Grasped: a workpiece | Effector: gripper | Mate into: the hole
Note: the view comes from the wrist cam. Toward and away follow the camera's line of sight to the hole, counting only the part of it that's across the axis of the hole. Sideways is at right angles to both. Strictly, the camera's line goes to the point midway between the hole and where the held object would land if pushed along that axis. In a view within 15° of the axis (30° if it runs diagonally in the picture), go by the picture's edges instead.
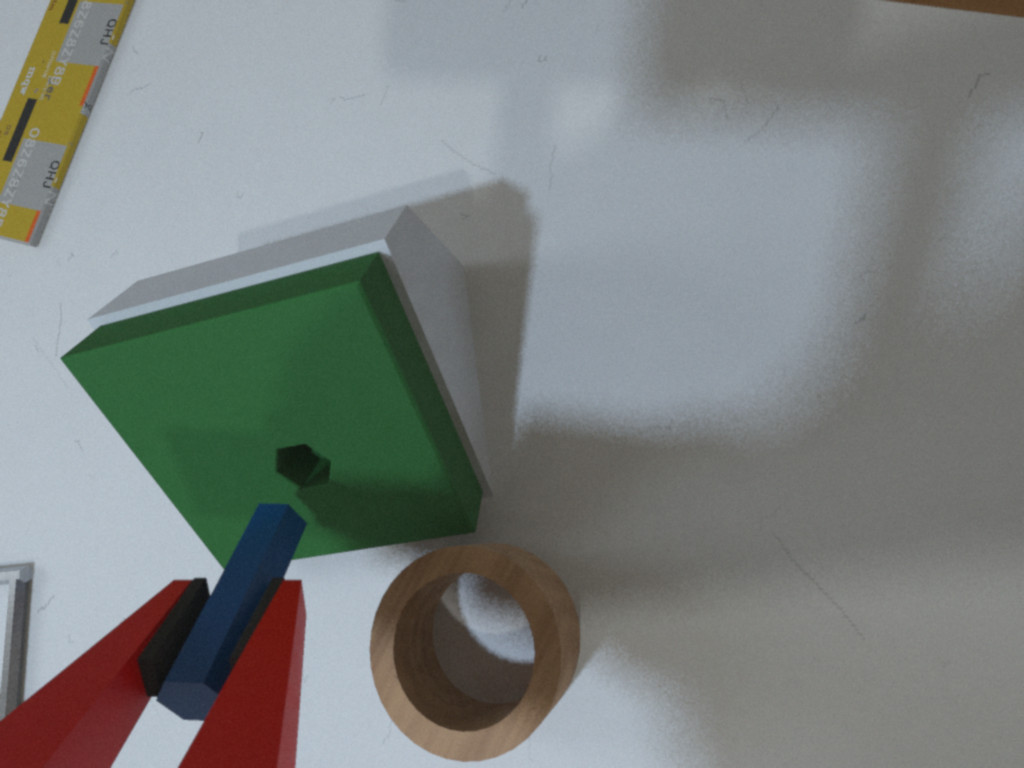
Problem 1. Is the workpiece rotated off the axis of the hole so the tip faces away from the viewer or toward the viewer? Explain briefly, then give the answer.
If it were straight, the workpiece would be seen about 51° from end-on
It's seen about 49° from end-on
Its rear end leans 51 - 49 = 2° toward the viewer, so its tip points away from the viewer
Final answer: away
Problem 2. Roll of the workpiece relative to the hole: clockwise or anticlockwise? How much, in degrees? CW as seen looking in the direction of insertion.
16° clockwise
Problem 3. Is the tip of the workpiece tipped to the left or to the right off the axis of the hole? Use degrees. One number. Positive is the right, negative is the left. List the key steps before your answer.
Tip at x=278, y=522
30 mm back along its center line: x=218, y=647
If it were straight, that would be at x=212, y=649
The difference has a component of 4.8 px to the right
At about 5.99 px/mm, that's 4.8 / 5.99 = 0.8 mm
Its rear end leans asin(0.8 / 30) = 2° that way, so its tip points to the left
Final answer: -2
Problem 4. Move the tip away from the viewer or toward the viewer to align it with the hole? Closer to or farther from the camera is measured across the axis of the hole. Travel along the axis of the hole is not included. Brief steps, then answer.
Tip at x=278, y=522, hole at x=303, y=467
Gap along the axis ≈ 11.4 mm
Pushed straight in, it lands at x=298, y=485
Its miss has a component of 18.1 px away from the viewer
Scale that way ≈ 3.17 px/mm
Offset = 18.1 / 3.17 = 5.7 mm
Final answer: toward
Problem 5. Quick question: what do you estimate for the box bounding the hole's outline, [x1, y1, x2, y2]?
[276, 445, 330, 488]
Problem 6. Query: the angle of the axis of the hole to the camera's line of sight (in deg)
46
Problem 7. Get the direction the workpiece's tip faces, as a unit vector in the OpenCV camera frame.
[0.05, -0.54, 0.84]
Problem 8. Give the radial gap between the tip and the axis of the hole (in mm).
5.7
